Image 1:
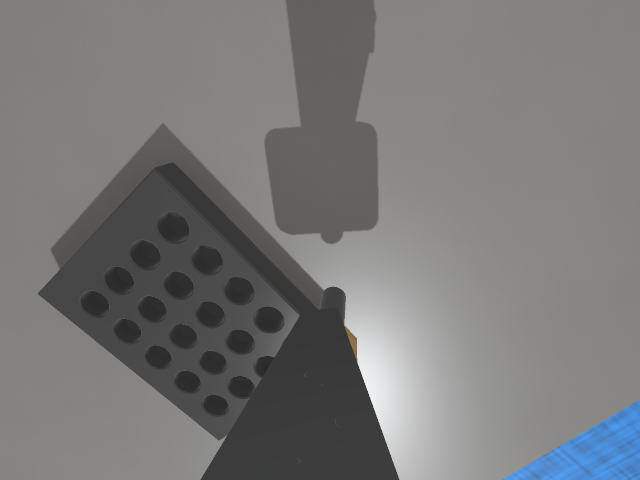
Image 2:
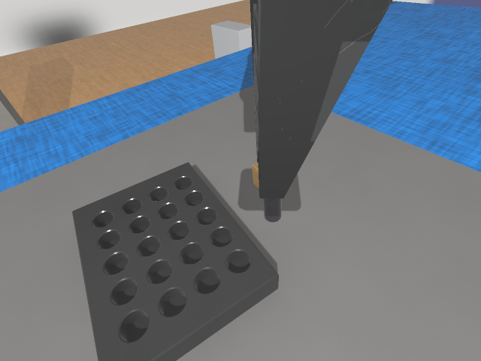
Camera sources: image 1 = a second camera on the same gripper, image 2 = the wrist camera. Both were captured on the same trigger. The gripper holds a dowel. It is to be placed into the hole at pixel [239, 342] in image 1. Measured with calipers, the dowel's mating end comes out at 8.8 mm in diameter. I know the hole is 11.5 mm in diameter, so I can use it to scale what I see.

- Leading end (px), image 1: (333, 297)
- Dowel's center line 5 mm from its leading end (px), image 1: (332, 304)
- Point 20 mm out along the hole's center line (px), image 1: (223, 378)
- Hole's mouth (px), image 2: (191, 253)
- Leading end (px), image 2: (272, 215)
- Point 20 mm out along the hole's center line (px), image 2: (182, 228)
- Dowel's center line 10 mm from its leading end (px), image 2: (272, 202)
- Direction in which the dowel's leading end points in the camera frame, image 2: [0.11, 0.72, 0.68]
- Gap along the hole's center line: 4 mm
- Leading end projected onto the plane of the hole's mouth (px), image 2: (272, 220)
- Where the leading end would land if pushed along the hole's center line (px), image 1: (334, 292)
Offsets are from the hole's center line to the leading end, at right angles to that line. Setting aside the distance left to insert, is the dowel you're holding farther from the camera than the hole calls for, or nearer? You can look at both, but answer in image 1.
Nearer
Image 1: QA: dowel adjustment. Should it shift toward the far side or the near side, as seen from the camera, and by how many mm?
Far side, 33 mm
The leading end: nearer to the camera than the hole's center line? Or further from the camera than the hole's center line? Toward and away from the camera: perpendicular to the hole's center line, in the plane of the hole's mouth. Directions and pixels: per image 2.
Further
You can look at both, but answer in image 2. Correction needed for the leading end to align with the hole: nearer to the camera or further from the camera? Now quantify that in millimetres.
Nearer, 12 mm
